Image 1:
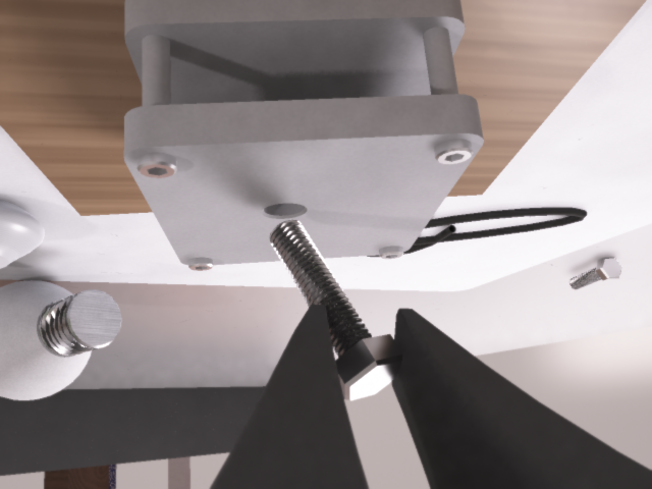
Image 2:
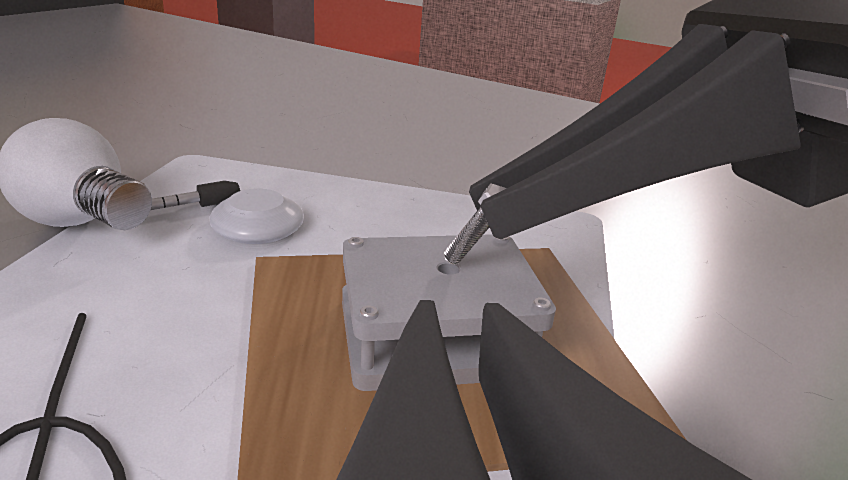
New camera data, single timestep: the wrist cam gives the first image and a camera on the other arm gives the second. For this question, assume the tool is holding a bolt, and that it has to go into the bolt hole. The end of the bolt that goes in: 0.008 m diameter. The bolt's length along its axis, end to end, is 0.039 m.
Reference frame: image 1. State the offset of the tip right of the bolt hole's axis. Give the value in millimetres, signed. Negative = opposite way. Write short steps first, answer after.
Tip at (284, 231), bolt hole at (284, 211)
Gap along the axis ≈ 4.9 mm
Pushed straight in, it lands at (283, 210)
Its miss has a component of 0.9 px left
Scale that way ≈ 4.52 px/mm
Offset = 0.9 / 4.52 = 0.2 mm
=> -0.2

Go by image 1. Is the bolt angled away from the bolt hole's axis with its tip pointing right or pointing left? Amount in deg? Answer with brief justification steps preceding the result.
Tip at (284, 231)
30 mm back along its center line: (351, 340)
If it were straight, that would be at (294, 370)
The difference has a component of 57.3 px right
At about 5.0 px/mm, that's 57.3 / 5.0 = 11.5 mm
Its back end leans asin(11.5 / 30) = 23° that way, so its tip points left
=> Left, 23 degrees

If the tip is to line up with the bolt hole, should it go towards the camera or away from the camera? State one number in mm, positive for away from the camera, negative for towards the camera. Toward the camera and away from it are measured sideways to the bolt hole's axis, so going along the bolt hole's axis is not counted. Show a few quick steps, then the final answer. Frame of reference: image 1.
Image 1: tip at (284, 231), bolt hole at (284, 211)
Image 2: tip at (451, 257), bolt hole at (448, 268)
Let g be the gap along the axis, d the offset away from image 1's camera, and s the offset to the right in image 1
s ≈ -0.2 mm
In image 1 it looks 4.4 mm out along the axis: 0.94 g + 0.33 d = 4.4
In image 2 it looks 0.6 mm across the axis (right is positive): -0.95 d + 0.3 s = 0.6
Solving: g = 4.9 mm, d = -0.7 mm
=> 0.7

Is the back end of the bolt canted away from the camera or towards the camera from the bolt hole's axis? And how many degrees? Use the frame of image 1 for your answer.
Towards, 20 degrees

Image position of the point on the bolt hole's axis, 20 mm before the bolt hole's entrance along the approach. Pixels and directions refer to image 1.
(290, 299)

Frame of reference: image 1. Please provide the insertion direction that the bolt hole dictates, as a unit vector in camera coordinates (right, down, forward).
[-0.08, -0.96, 0.28]

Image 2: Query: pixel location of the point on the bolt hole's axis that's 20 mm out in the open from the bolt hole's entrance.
(453, 225)

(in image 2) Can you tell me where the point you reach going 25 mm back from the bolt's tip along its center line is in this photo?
(482, 220)

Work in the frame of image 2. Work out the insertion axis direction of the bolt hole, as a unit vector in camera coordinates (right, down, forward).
[-0.07, 0.88, 0.48]

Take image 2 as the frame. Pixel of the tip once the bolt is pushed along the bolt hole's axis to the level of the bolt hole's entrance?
(450, 267)

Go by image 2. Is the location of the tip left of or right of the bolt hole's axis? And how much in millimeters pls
Right, 0.6 mm
